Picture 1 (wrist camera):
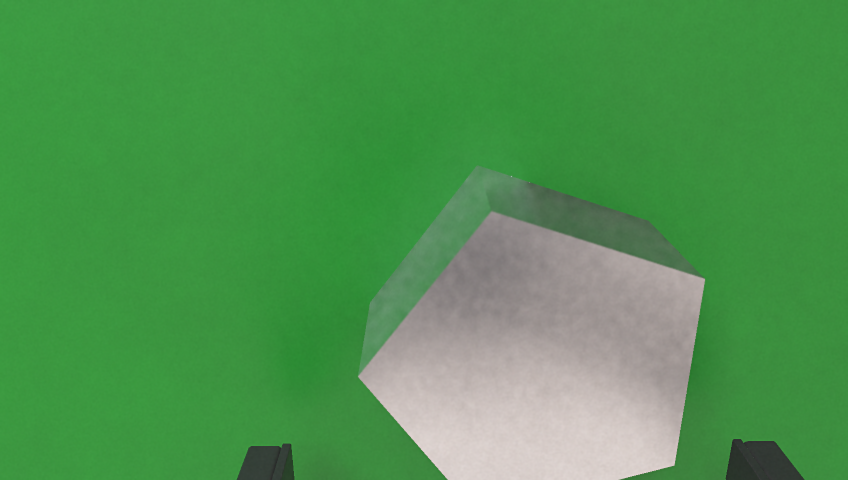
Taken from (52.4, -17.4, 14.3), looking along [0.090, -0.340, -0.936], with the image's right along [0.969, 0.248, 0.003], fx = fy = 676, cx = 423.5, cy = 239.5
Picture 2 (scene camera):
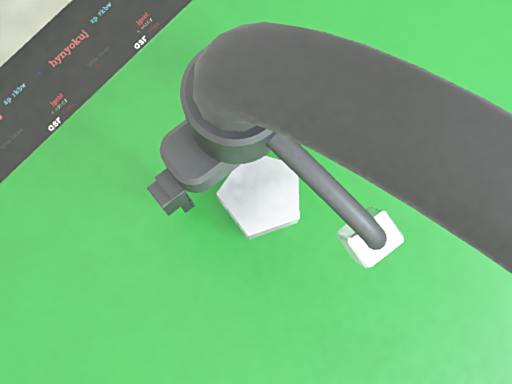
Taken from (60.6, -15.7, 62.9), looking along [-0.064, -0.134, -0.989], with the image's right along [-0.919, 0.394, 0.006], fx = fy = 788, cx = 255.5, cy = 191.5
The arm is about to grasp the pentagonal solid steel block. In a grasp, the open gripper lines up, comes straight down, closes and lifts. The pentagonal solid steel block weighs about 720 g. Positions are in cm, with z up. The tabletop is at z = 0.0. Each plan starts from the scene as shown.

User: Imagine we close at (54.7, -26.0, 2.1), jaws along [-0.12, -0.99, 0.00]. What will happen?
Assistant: A finger hits the pentagonal solid steel block on the way in.

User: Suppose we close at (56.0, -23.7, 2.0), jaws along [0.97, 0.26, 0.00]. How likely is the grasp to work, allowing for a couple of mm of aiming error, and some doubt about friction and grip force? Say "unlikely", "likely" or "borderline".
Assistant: likely

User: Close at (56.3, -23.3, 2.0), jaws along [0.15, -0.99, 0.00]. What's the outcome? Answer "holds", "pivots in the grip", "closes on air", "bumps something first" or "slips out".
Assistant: holds

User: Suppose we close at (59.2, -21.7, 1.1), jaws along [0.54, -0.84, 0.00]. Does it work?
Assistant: No.

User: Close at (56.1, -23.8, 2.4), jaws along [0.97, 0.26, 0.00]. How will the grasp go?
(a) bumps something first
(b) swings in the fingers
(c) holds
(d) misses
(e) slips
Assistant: c

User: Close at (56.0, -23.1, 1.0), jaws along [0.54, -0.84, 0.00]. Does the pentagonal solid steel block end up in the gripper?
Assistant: Yes.
